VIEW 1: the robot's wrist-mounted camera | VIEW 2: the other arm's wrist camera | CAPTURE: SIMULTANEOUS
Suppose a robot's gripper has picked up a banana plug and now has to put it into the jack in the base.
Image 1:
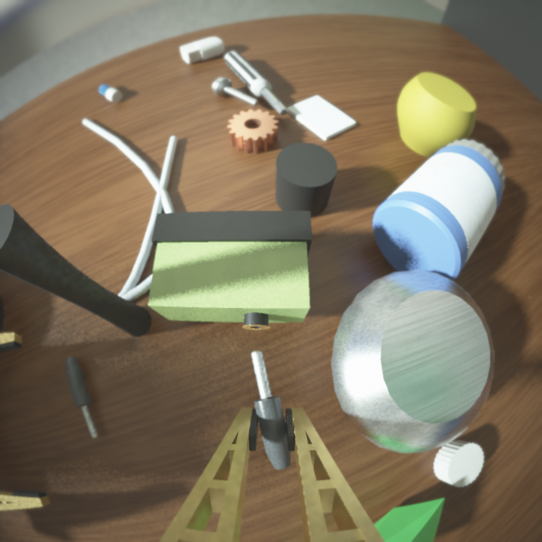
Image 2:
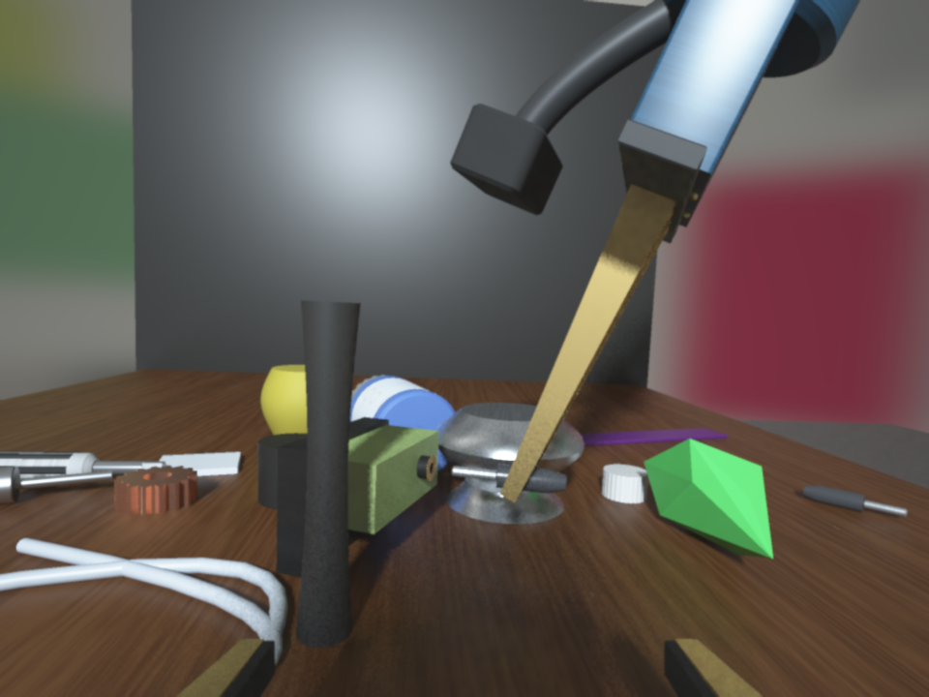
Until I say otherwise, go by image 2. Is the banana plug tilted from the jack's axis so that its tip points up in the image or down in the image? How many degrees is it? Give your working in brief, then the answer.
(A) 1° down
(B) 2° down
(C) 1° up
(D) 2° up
Tip at [452, 470]
30 mm back along its center line: [527, 478]
If it were straight, that would be at [526, 481]
The difference has a component of 2.6 px up in the image
At about 2.63 px/mm, that's 2.6 / 2.63 = 1.0 mm
Its tail end leans asin(1.0 / 30) = 2° that way, so its tip points down in the image
Final answer: B

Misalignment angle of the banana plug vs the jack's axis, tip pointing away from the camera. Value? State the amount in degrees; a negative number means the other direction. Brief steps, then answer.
Tip at [452, 470]
30 mm back along its center line: [527, 478]
If it were straight, that would be at [526, 481]
The difference has a component of 3.1 px farther from the camera
At about 0.48 px/mm, that's 3.1 / 0.48 = 6.5 mm
Its tail end leans asin(6.5 / 30) = 13° that way, so its tip points closer to the camera
Final answer: -13
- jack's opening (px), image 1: [256, 327]
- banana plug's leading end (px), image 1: [256, 351]
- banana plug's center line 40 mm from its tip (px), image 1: [279, 454]
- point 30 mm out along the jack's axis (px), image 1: [255, 408]
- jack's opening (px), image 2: [431, 468]
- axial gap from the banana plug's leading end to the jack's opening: 8.9 mm
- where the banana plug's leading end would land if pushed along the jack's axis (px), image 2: [431, 467]
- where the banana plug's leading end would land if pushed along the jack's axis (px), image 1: [256, 327]

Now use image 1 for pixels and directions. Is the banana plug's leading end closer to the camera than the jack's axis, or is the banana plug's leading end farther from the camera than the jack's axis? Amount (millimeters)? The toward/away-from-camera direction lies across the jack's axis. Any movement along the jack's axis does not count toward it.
closer, 0.1 mm
